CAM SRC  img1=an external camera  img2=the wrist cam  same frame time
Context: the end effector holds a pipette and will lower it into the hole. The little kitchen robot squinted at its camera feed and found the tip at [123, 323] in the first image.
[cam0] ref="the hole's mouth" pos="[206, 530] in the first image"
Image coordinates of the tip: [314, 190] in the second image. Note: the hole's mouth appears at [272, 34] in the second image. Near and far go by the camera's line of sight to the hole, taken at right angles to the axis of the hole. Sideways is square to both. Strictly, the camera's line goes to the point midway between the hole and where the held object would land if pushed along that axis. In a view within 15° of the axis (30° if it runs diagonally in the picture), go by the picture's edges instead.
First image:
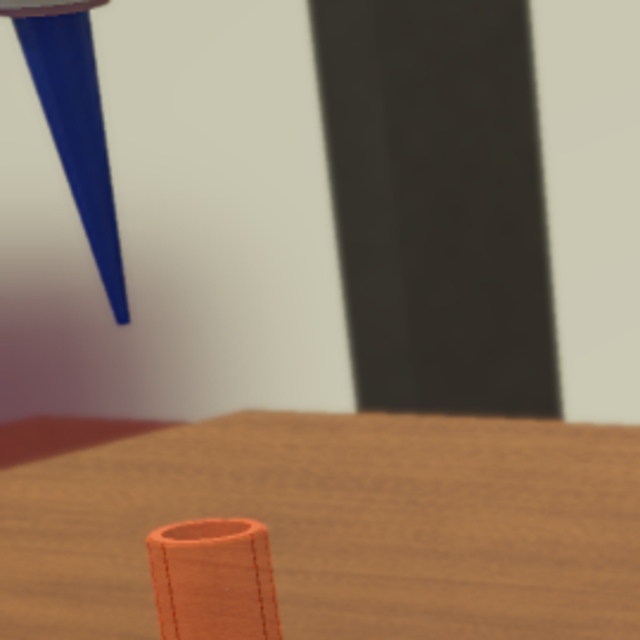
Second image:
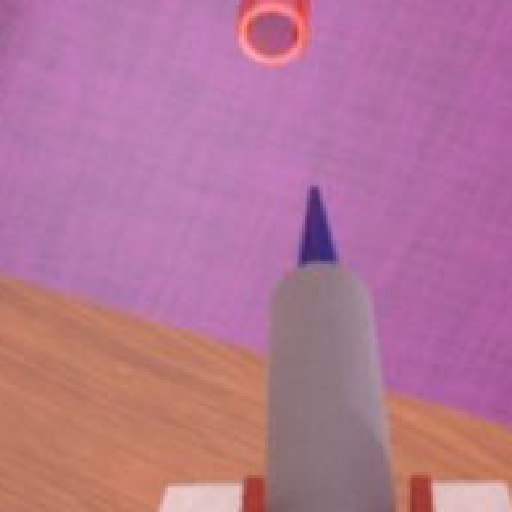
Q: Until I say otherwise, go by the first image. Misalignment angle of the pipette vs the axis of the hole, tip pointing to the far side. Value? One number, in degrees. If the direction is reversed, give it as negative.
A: 9
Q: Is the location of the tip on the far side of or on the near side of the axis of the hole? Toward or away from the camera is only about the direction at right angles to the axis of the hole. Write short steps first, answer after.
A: The first image: tip at [123, 323], hole at [206, 530]
The second image: tip at [314, 190], hole at [272, 34]
Let g be the gap along the axis, d the offset away from the first image's camera, and s the offset to the right in the first image
s ≈ -5.0 mm
In the first image it looks 22.7 mm out along the axis: 0.98 g + 0.2 d = 22.7
In the second image it looks 23.2 mm out along the axis: 0.5 g + 0.84 d + 0.22 s = 23.2
Solving: g = 19.6 mm, d = 17.2 mm
Final answer: Far side
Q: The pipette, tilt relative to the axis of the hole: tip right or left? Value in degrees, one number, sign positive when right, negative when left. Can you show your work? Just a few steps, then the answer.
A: Tip at [123, 323]
30 mm back along its center line: [53, 27]
If it were straight, that would be at [76, 23]
The difference has a component of 22.2 px left
At about 10.59 px/mm, that's 22.2 / 10.59 = 2.1 mm
Its rear end leans asin(2.1 / 30) = 4° that way, so its tip points right
Final answer: 4
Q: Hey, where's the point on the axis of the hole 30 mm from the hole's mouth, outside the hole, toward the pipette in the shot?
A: [161, 231]
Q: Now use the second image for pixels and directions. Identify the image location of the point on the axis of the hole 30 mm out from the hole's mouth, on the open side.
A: [260, 140]
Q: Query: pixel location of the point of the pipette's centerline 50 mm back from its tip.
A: [324, 394]
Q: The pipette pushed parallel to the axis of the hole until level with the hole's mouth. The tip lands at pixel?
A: [316, 118]
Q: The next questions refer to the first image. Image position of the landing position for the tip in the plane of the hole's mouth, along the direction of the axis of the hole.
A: [152, 504]
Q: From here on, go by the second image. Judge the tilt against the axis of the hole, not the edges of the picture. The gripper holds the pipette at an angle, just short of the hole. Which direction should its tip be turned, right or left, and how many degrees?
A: Right, 2 degrees
